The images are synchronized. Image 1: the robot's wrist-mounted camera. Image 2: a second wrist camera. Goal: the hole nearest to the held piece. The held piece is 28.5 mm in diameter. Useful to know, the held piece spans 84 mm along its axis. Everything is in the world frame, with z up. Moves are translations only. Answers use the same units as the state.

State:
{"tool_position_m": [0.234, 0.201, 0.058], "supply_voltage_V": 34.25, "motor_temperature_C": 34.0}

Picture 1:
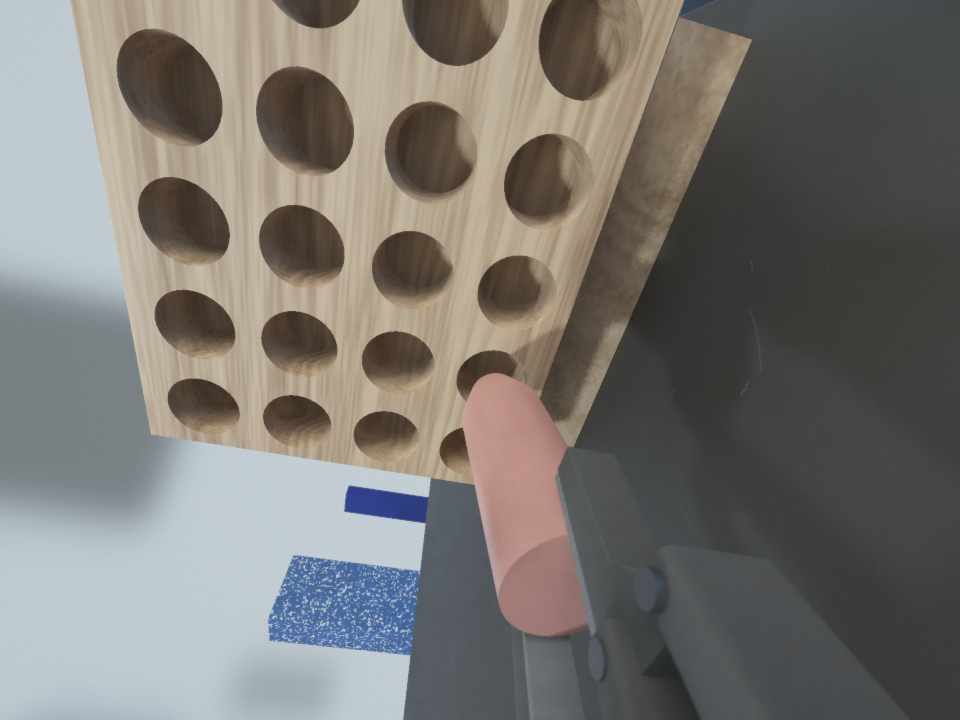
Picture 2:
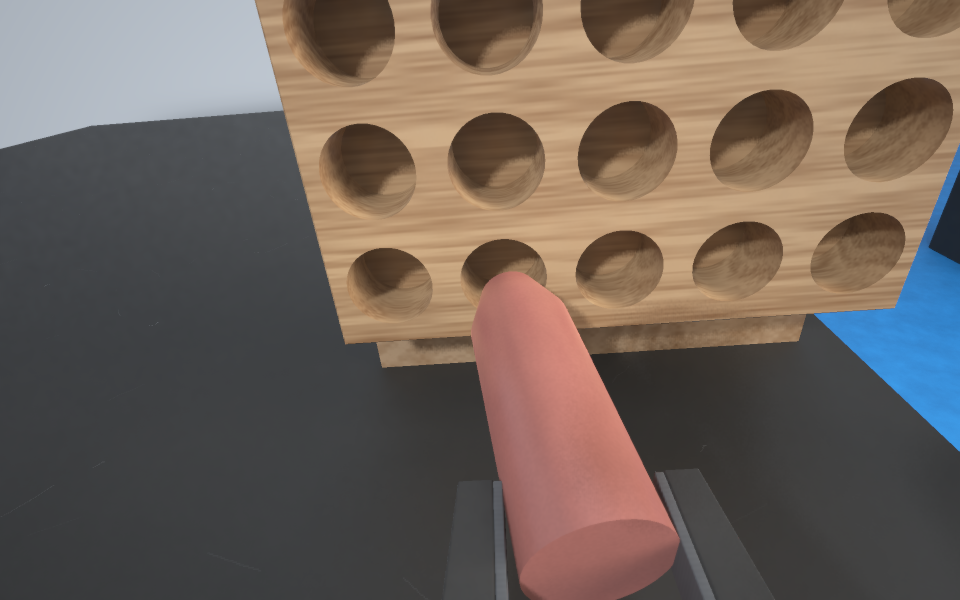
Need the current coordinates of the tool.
[0.234, 0.201, 0.058]
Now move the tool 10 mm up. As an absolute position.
[0.234, 0.201, 0.068]
